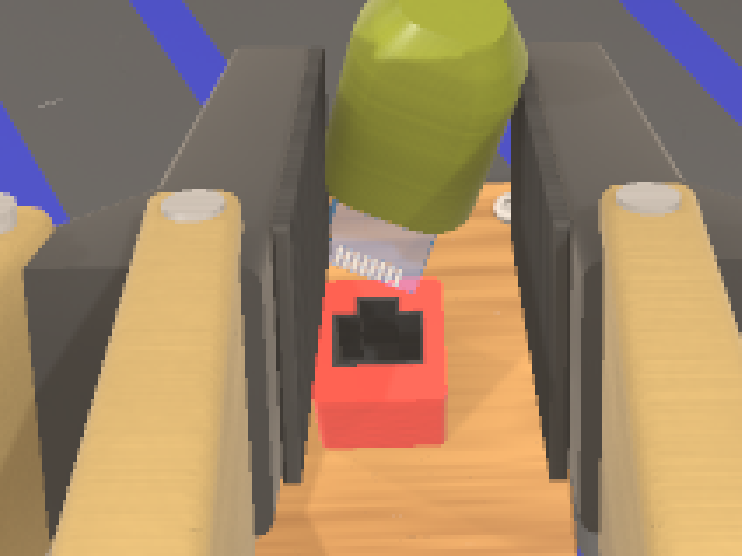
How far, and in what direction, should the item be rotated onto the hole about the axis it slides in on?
18 degrees counterclockwise
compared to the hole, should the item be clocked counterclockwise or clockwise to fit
counterclockwise
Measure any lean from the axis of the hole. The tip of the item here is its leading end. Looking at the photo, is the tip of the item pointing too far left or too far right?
It's pointing too far left.
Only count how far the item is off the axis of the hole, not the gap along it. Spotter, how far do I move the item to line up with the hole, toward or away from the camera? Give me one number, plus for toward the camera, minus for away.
-8 mm
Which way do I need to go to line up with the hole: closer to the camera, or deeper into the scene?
Deeper into the scene.
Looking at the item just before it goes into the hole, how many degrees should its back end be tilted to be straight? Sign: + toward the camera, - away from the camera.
+7°
